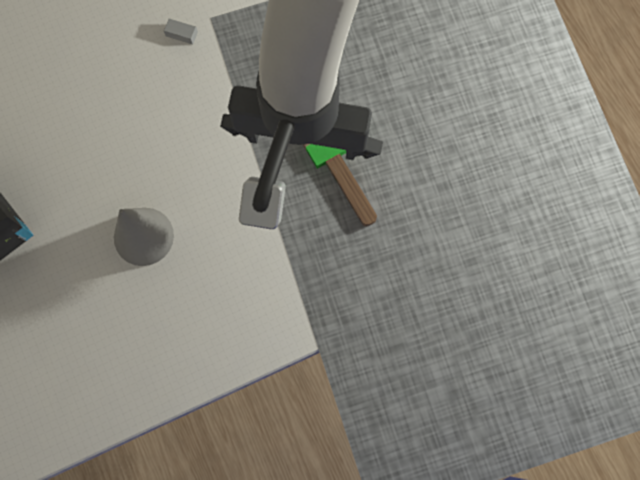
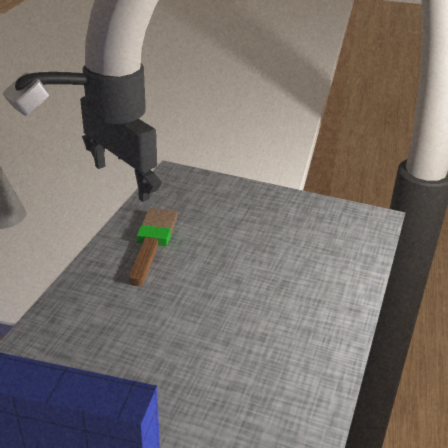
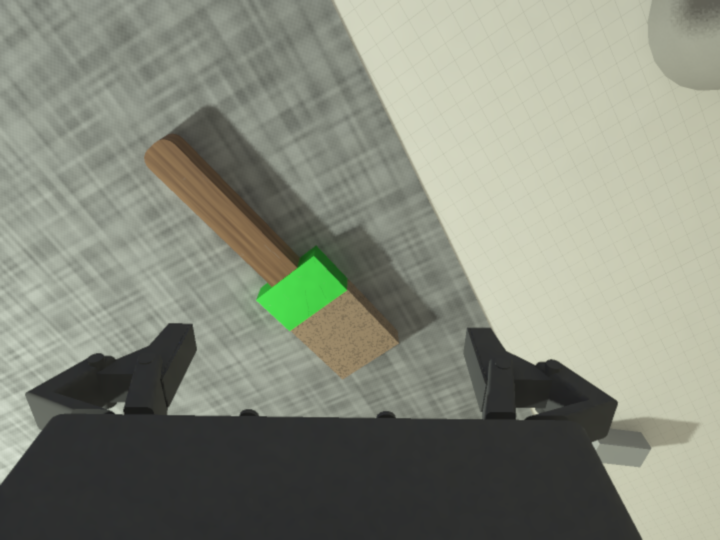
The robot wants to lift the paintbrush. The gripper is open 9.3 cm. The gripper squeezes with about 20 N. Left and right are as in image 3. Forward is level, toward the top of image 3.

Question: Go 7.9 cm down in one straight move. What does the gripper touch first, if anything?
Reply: Nothing
